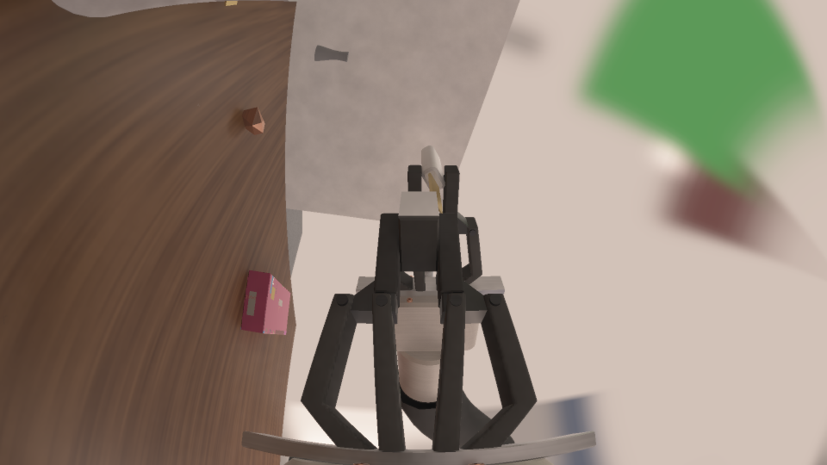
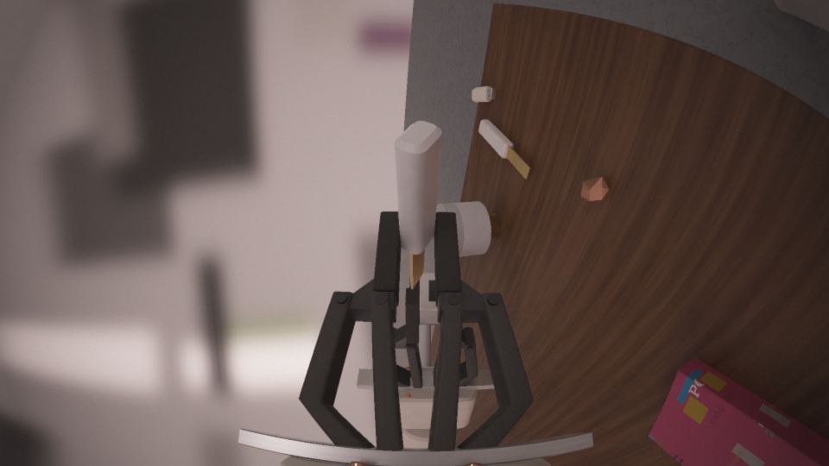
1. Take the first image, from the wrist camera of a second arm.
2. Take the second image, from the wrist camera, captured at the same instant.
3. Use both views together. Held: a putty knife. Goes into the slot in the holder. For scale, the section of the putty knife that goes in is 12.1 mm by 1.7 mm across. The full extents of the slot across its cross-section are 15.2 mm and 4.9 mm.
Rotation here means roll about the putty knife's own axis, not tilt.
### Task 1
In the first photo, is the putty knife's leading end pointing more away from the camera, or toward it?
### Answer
Toward

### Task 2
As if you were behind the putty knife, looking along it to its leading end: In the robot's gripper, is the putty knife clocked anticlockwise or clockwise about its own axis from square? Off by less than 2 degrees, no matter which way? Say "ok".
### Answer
Clockwise

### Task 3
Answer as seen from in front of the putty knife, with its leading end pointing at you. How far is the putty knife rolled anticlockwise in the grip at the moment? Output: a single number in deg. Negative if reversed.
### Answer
29
